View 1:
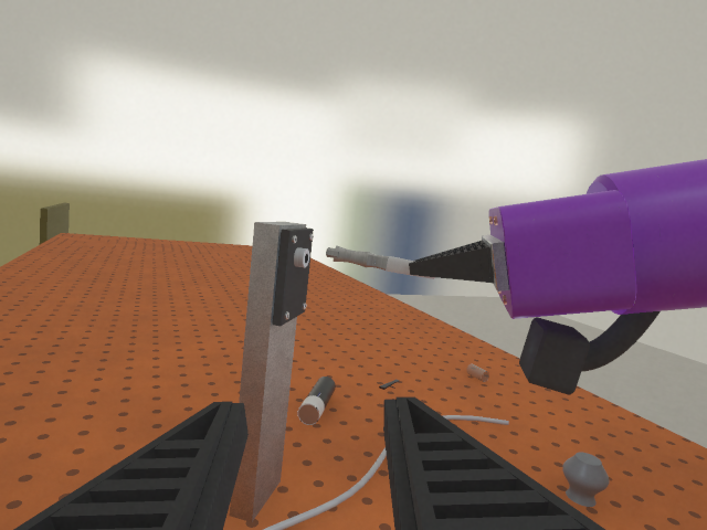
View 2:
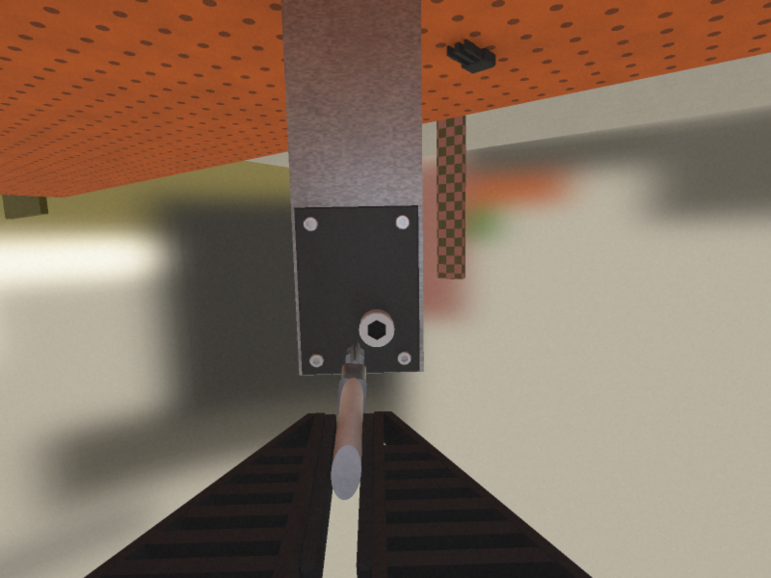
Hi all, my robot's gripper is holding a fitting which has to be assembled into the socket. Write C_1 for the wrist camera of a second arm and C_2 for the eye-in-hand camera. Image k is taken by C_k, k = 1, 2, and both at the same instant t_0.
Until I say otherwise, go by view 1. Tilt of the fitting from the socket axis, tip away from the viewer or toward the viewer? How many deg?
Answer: away, 1°

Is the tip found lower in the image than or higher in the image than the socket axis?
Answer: higher

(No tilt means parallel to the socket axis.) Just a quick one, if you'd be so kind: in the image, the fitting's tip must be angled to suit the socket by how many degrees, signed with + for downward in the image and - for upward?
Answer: +3°

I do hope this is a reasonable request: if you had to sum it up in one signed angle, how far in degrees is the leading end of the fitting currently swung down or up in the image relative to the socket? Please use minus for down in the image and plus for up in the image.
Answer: +3°

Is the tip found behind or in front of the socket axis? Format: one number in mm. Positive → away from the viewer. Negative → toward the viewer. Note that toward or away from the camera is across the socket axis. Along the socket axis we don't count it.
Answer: +6.1

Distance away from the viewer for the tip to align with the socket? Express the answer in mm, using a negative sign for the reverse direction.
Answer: -6.1
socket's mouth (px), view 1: (306, 258)
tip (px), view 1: (327, 252)
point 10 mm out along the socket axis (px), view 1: (322, 260)
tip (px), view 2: (355, 354)
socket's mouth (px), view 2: (376, 330)
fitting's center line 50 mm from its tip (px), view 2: (350, 421)
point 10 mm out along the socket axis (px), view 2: (377, 337)
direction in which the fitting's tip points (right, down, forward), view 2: [-0.05, -0.09, 0.99]
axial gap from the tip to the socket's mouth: 10.6 mm
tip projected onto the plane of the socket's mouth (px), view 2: (356, 345)
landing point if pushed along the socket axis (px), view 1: (311, 249)
